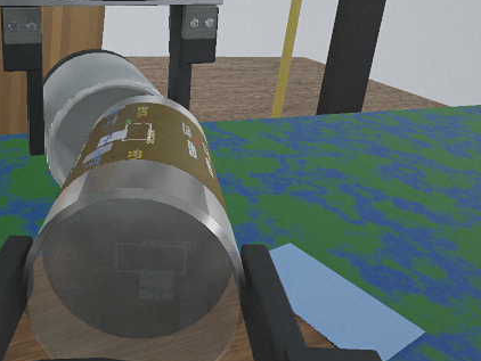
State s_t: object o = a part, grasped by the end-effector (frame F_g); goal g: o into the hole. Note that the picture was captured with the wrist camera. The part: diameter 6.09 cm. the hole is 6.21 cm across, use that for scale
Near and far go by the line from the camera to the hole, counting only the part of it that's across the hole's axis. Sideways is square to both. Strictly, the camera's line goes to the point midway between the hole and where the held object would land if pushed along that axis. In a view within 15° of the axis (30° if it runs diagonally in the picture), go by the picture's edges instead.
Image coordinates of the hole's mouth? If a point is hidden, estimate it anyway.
[115, 145]
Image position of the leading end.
[147, 153]
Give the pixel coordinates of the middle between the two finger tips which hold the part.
[135, 267]
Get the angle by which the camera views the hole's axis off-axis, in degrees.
28 degrees
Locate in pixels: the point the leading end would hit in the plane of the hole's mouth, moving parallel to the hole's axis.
[142, 145]
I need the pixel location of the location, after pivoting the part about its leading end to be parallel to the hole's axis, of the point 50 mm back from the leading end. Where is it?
[180, 205]
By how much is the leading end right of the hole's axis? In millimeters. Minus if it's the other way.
12.2
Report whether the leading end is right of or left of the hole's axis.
right
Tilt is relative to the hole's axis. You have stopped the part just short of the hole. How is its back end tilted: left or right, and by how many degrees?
Left, 12°
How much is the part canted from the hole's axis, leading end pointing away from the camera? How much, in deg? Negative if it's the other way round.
15
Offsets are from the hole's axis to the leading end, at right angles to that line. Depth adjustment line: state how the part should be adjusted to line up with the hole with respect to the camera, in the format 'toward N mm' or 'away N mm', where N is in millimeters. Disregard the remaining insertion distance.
toward 8.0 mm
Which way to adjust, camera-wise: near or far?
Near.
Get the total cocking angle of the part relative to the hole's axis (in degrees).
19 degrees
